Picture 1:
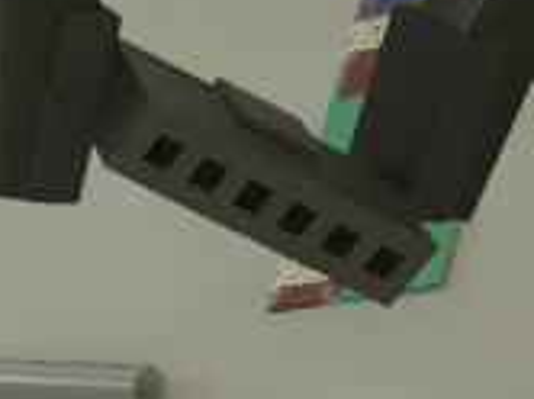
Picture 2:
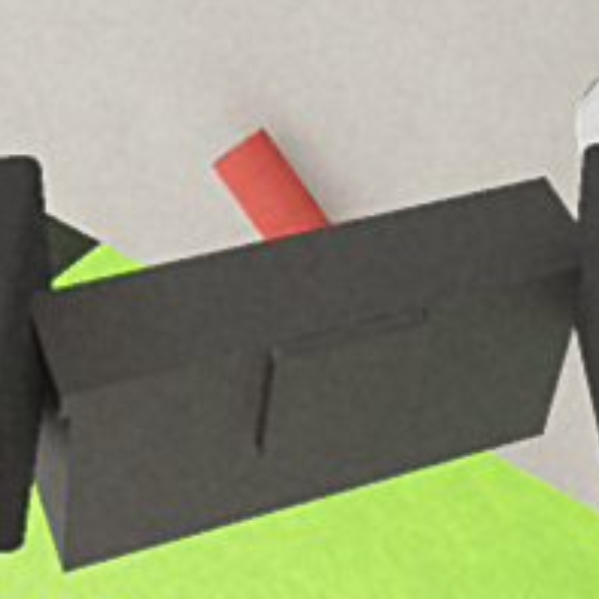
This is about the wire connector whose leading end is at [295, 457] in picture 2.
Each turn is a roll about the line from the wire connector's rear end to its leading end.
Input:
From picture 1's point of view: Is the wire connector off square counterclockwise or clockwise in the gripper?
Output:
clockwise
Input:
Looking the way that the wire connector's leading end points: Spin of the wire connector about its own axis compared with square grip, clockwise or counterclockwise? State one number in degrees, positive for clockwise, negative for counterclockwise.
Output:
-20
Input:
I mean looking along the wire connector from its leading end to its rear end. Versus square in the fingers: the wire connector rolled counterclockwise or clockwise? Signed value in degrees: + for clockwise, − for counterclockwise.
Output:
20
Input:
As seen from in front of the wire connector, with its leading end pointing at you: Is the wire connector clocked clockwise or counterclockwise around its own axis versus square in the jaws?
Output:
clockwise
